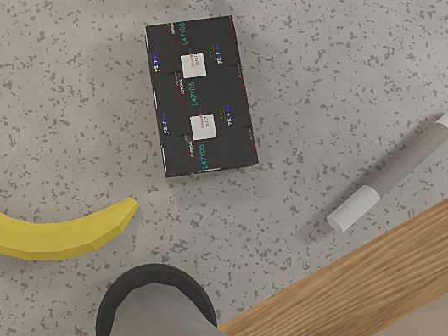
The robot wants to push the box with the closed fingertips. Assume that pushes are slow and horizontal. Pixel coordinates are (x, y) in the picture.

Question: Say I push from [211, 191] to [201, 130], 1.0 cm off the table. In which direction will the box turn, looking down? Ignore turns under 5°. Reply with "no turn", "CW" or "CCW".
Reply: no turn
